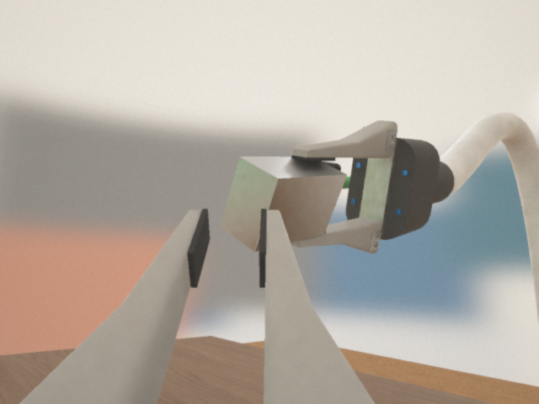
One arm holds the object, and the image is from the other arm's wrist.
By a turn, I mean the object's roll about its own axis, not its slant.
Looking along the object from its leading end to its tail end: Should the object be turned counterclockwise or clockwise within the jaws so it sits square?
Counterclockwise

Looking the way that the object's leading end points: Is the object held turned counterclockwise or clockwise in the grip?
Counterclockwise

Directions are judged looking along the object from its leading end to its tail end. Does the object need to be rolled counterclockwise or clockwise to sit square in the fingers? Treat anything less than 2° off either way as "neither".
Counterclockwise
